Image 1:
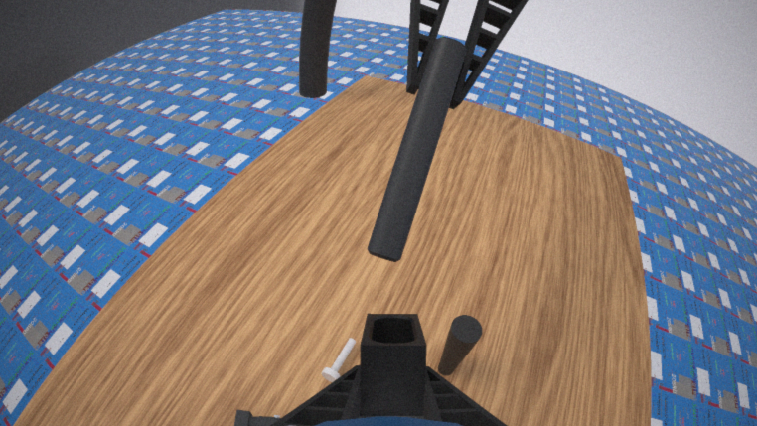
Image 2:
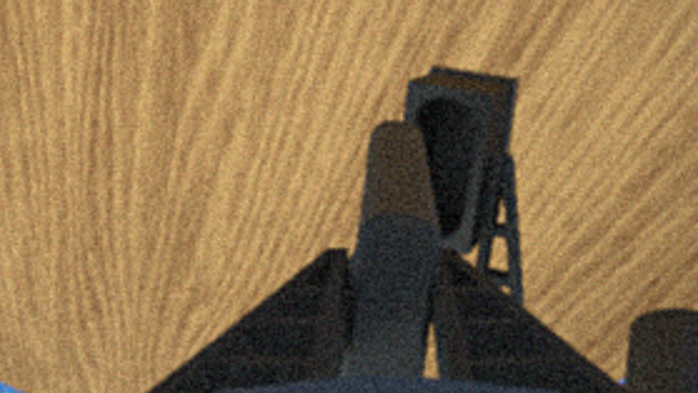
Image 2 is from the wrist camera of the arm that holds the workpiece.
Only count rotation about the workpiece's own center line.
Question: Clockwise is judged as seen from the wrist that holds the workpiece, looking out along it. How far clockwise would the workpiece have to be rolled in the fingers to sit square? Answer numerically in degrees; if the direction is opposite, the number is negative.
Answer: -6

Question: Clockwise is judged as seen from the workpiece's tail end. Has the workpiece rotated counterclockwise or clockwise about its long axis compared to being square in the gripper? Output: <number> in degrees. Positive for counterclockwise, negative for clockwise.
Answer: -6

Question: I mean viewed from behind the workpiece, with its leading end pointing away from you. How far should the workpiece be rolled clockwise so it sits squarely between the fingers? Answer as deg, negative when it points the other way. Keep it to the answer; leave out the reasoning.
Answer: -6
